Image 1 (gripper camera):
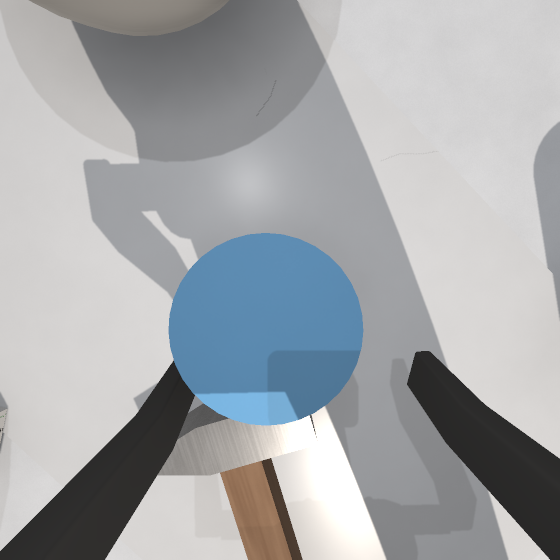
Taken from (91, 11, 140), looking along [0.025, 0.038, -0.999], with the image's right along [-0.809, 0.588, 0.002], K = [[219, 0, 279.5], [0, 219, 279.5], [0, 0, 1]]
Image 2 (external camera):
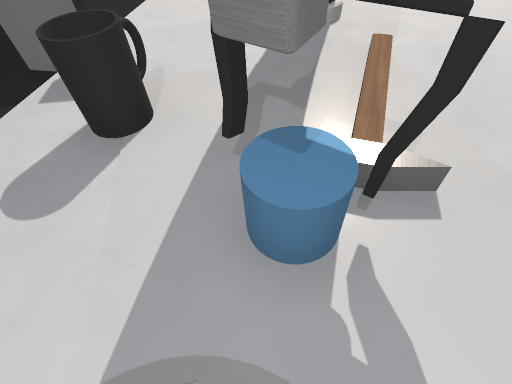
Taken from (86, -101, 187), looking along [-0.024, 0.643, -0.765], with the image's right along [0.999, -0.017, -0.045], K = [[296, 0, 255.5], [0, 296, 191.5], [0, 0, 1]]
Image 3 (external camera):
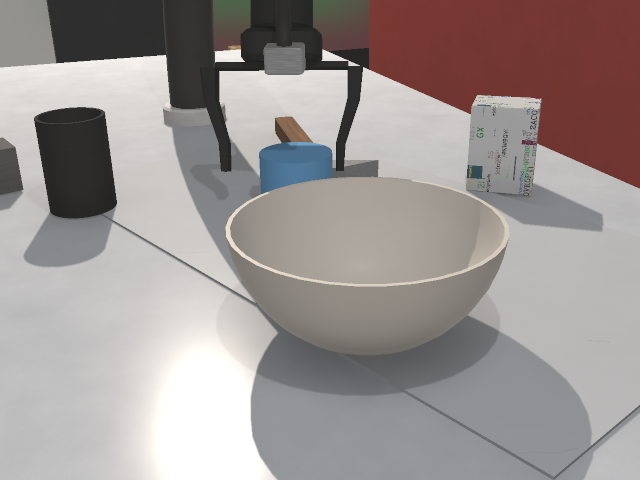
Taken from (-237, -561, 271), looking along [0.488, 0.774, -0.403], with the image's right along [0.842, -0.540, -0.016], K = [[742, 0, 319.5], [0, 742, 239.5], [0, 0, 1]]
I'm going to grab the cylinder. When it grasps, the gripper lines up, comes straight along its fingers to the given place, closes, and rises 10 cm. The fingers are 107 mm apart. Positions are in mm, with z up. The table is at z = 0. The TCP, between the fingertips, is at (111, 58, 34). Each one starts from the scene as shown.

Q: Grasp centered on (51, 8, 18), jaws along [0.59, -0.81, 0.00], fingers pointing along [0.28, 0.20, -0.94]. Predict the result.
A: The fingers miss it, and close on air.

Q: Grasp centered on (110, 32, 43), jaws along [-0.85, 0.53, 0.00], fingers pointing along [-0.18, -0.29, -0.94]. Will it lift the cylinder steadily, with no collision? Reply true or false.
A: true

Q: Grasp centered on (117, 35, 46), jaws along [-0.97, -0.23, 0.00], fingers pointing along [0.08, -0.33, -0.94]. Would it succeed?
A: Yes

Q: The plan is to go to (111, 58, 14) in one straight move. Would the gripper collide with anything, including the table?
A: No.

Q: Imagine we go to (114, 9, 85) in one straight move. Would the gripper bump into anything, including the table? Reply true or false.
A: false

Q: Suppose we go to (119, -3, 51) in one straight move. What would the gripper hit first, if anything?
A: The cylinder

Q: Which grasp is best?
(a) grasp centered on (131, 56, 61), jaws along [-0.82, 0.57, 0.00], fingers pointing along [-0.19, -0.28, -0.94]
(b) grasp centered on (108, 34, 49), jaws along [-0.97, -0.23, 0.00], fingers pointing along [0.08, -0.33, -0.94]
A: (b)

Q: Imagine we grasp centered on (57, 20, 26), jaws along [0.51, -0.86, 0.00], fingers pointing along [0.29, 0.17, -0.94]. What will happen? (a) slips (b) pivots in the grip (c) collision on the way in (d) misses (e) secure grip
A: d

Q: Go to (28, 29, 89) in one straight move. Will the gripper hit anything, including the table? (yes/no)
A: yes

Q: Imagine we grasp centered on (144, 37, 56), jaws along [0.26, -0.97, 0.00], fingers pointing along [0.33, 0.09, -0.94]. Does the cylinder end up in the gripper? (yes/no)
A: no

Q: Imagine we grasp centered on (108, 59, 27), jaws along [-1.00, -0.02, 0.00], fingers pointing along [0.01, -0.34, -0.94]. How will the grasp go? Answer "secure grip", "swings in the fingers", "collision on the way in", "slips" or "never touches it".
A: collision on the way in

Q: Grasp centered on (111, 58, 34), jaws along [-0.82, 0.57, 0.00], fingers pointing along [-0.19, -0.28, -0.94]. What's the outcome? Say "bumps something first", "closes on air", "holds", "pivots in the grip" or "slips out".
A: slips out

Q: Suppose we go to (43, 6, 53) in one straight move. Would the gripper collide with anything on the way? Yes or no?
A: Yes

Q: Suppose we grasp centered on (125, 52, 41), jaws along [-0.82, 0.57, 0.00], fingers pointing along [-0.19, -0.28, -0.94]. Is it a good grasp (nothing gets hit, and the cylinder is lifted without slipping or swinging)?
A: No.
